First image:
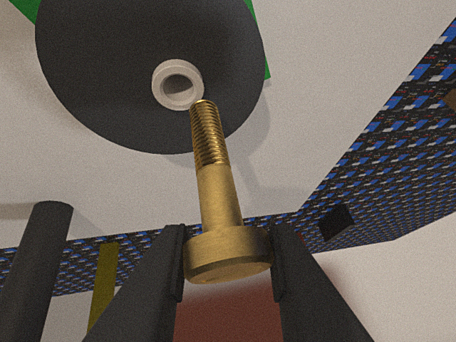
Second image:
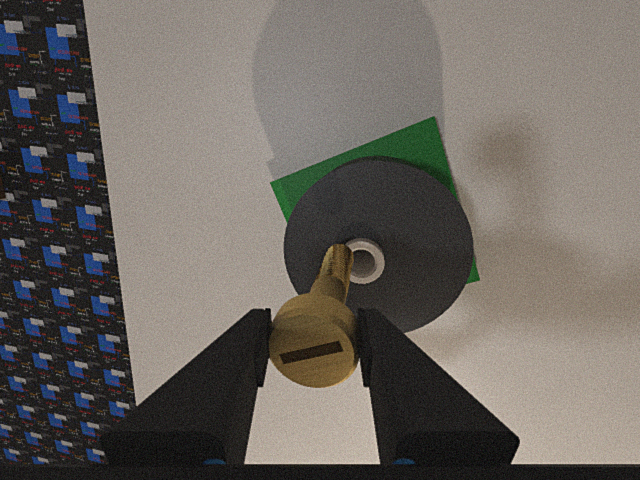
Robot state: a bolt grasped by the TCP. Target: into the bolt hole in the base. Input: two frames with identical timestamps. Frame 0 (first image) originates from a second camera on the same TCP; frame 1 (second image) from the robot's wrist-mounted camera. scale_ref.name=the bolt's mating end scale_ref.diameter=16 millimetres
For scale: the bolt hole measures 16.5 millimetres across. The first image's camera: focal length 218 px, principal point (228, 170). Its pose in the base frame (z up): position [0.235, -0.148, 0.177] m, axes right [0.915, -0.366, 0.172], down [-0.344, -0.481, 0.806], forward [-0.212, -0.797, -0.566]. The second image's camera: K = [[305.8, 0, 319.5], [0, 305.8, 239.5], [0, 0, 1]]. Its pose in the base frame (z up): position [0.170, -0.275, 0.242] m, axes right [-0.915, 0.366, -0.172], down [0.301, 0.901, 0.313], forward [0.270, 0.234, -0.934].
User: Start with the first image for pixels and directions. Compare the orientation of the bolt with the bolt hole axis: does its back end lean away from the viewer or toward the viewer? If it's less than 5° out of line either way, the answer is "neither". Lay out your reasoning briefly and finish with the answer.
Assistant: If it were straight, the bolt would be seen about 39° from end-on
It's seen about 39° from end-on
Its back end leans 39 - 39 = 0°
Answer: neither
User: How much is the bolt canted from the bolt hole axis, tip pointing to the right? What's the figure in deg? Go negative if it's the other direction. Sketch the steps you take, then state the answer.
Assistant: Tip at (203, 110)
50 mm back along its center line: (216, 188)
If it were straight, that would be at (216, 188)
The difference has a component of 0.0 px to the left
At about 2.4 px/mm, that's 0.0 / 2.4 = 0.0 mm
Its back end leans asin(0.0 / 50) = 0° that way
Answer: 0
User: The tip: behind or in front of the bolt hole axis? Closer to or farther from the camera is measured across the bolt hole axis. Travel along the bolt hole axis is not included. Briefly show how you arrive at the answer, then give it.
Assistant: The first image: tip at (203, 110), bolt hole at (178, 90)
The second image: tip at (340, 256), bolt hole at (361, 263)
Let g be the gap along the axis, d the offset away from the first image's camera, and s the offset to the right in the first image
s ≈ 11.9 mm
In the first image it looks 10.4 mm out along the axis: 0.56 g + 0.83 d - 0.07 s = 10.4
In the second image it looks -2.3 mm out along the axis: 0.39 g - 0.92 d + 0.03 s = -2.3
Solving: g = 9.7 mm, d = 7.0 mm
Answer: Behind
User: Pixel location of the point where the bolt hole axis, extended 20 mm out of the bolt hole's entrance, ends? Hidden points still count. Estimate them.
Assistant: (180, 115)
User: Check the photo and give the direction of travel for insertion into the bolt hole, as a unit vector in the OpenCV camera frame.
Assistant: [-0.17, -0.81, 0.57]
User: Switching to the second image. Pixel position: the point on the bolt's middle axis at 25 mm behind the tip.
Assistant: (334, 274)
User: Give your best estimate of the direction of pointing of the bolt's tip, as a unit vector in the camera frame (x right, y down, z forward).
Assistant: [0.17, -0.31, 0.93]
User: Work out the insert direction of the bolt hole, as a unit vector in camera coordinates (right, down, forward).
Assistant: [0.17, -0.31, 0.93]
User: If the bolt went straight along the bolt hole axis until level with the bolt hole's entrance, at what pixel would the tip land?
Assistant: (341, 250)
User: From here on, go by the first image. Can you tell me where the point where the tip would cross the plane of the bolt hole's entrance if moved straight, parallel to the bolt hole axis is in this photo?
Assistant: (201, 99)
